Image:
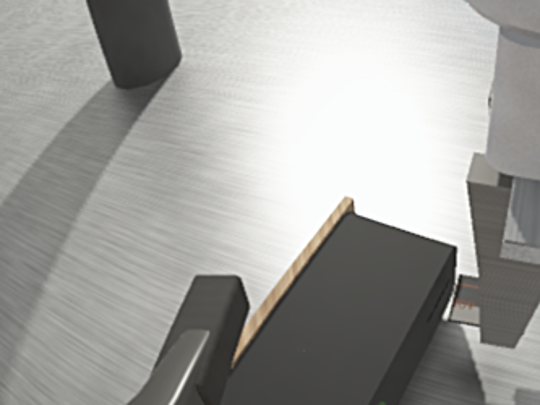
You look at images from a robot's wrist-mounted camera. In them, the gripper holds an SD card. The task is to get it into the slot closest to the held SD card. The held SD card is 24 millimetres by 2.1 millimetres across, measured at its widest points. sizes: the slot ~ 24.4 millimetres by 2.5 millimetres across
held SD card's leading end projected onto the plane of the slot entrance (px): (438, 291)
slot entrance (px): (439, 300)
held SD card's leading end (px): (453, 296)
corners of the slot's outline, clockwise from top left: (449, 277), (449, 281), (428, 323), (428, 319)
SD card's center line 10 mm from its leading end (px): (476, 301)

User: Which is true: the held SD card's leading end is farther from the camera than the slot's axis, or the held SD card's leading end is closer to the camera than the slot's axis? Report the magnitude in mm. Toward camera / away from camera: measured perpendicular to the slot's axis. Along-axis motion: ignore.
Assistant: Unclear from this view: probably between 19 mm closer and 4 mm closer. A closer look or another angle would help.
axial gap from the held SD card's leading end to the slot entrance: 7 mm

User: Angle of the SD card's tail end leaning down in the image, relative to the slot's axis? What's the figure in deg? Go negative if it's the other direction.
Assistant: -8

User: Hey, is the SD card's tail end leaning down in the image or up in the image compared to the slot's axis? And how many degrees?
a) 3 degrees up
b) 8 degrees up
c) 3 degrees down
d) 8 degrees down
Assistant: b
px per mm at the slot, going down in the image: 2.3

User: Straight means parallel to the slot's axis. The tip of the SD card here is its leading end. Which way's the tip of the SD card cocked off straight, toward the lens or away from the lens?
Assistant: Toward

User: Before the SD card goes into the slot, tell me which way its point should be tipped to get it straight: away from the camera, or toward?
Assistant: Away
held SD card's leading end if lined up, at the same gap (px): (453, 305)
